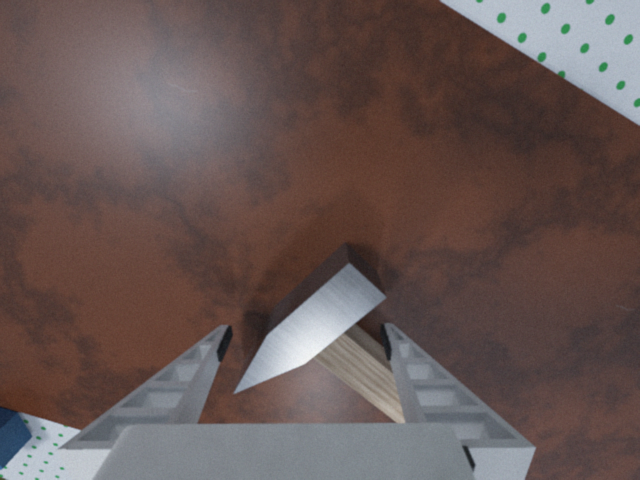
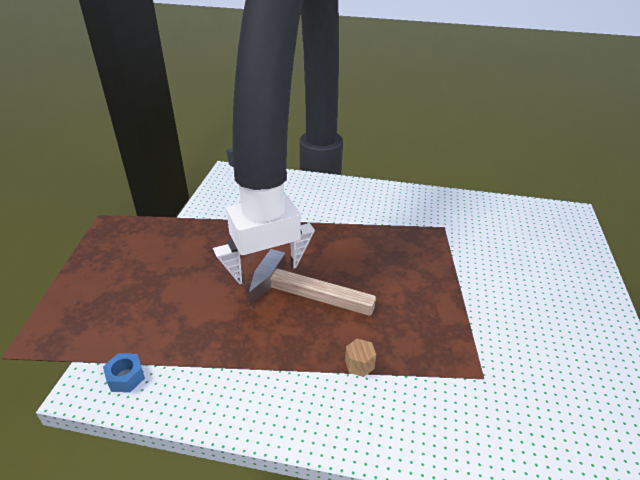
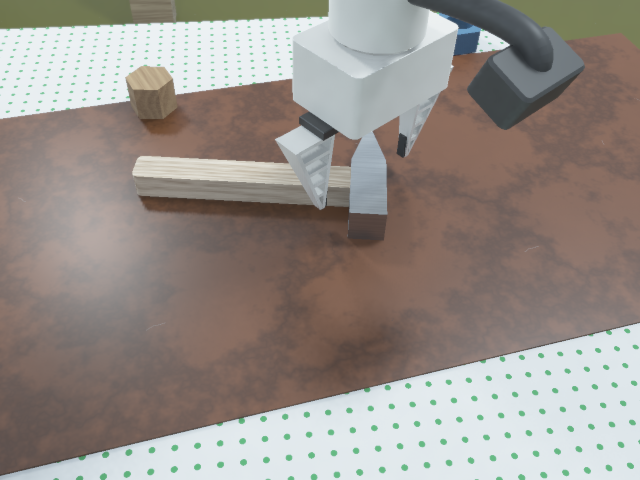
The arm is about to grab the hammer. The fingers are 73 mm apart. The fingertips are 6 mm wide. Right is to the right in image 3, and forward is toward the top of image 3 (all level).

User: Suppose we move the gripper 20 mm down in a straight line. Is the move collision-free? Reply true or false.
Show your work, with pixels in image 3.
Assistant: Path of the gripper's tip: (363, 179) to (361, 200)
Height above the table: 15 mm to -5 mm
After 16 mm, a finger hits the table at (319, 217).
Answer: false
